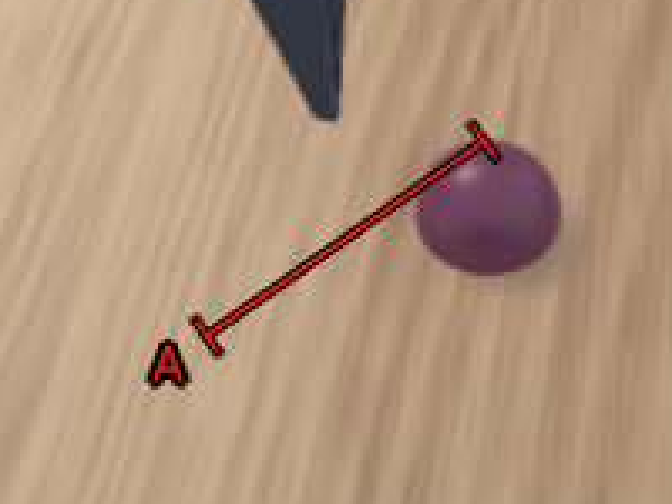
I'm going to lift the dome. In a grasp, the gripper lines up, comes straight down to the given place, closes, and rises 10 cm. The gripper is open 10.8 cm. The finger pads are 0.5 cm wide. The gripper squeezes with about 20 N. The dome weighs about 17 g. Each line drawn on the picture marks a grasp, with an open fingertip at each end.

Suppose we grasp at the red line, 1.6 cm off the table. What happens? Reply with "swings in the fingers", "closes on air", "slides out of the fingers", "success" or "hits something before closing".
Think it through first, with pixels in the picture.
Open fingertips: [206, 336] and [483, 141]
Way in: a finger hits the dome at [489, 141].
Answer: hits something before closing
